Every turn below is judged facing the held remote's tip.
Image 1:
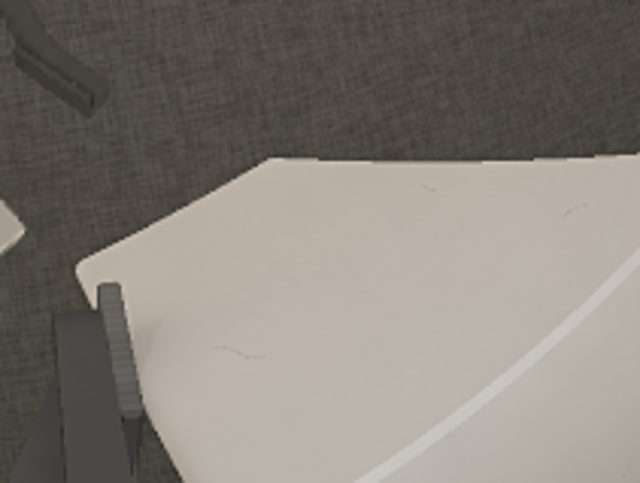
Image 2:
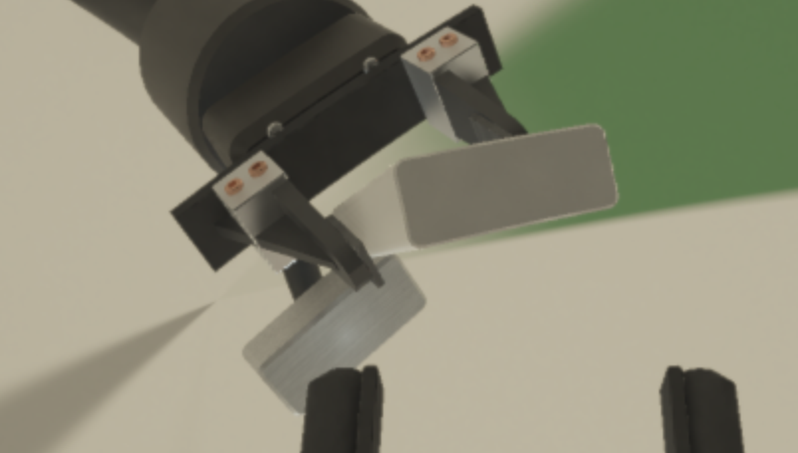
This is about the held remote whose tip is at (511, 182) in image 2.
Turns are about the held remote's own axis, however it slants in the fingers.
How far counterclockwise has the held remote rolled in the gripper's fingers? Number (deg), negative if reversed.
-23.0
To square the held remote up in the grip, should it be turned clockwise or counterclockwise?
counterclockwise
